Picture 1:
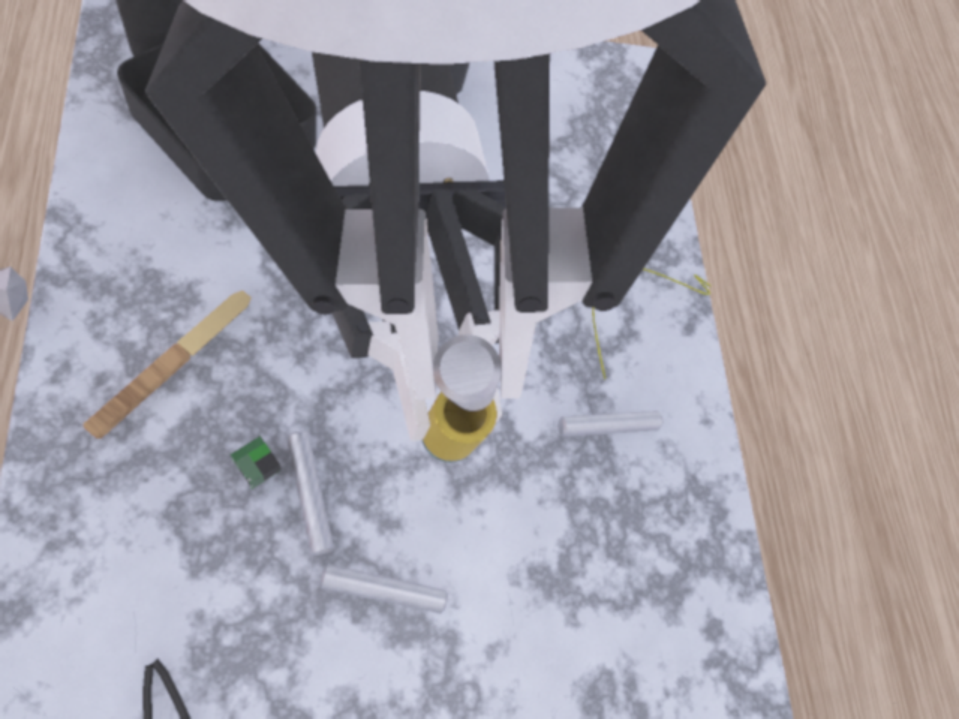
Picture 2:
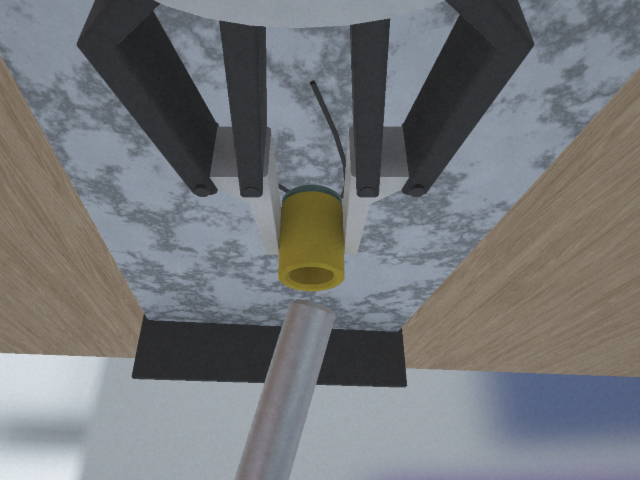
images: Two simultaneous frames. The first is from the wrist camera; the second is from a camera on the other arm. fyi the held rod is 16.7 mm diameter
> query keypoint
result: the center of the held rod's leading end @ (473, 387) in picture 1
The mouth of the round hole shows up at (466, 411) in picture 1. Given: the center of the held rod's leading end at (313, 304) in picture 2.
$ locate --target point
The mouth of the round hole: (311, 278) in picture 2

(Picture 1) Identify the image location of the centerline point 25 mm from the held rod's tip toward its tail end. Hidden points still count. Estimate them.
(472, 383)

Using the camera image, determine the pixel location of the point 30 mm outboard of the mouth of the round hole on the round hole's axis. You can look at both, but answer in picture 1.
(484, 386)

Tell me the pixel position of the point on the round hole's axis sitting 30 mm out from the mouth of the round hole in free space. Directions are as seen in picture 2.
(310, 358)

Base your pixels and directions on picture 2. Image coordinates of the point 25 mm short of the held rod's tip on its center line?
(292, 375)

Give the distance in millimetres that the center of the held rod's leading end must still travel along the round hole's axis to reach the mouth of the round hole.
13 mm

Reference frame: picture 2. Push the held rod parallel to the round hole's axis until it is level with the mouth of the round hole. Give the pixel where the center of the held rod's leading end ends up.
(313, 272)

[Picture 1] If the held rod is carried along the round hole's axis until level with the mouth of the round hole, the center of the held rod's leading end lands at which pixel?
(466, 398)

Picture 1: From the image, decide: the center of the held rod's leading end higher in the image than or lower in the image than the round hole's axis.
higher

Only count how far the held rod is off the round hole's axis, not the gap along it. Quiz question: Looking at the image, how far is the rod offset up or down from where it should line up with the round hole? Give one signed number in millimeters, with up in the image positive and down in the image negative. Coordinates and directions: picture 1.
+5 mm

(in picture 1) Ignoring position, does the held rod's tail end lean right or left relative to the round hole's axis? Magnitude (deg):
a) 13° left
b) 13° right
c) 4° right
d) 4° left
a

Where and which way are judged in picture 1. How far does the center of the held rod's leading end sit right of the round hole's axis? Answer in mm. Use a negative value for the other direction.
0

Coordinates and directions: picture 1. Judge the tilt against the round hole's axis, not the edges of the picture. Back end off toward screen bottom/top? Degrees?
Toward screen bottom, 16°

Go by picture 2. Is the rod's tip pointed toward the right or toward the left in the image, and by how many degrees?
Toward the right, 16°

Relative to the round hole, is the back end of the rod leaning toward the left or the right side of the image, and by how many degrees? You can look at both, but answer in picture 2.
Toward the left side, 16 degrees
